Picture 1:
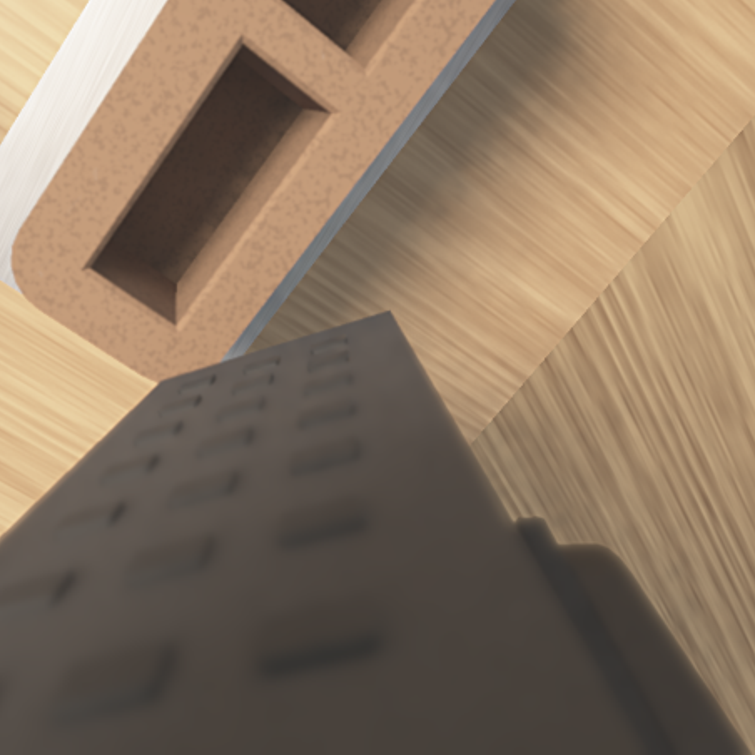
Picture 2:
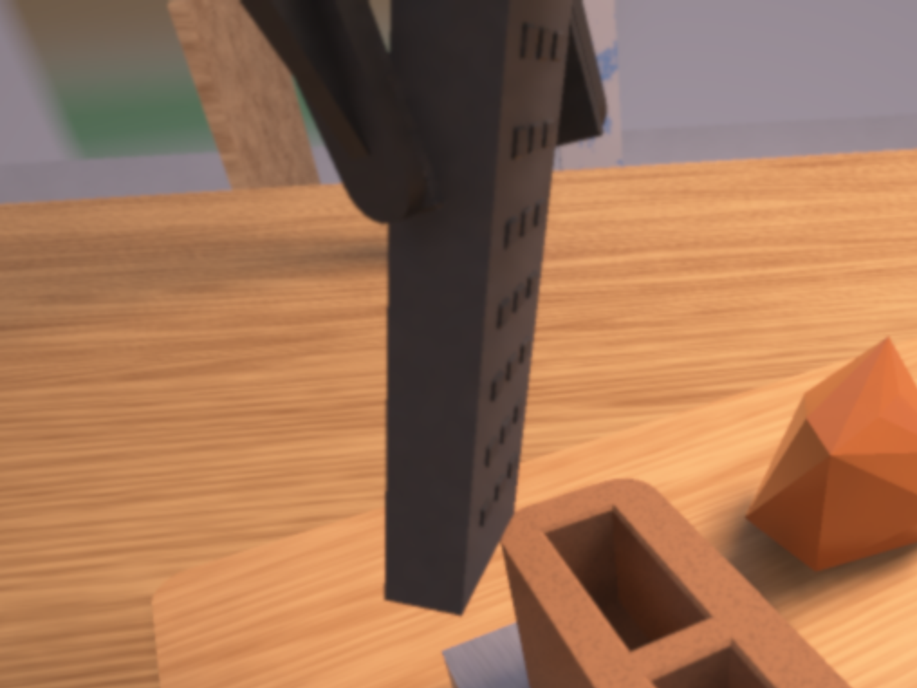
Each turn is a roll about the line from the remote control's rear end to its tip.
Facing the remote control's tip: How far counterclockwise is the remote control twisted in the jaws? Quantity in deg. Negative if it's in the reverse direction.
-18
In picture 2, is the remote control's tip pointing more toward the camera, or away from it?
Away
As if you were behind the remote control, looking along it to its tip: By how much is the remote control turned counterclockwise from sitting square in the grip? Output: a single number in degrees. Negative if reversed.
18
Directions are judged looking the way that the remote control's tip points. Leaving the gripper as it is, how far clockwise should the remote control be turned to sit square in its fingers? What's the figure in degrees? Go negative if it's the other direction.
18
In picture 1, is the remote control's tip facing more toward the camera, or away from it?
Away
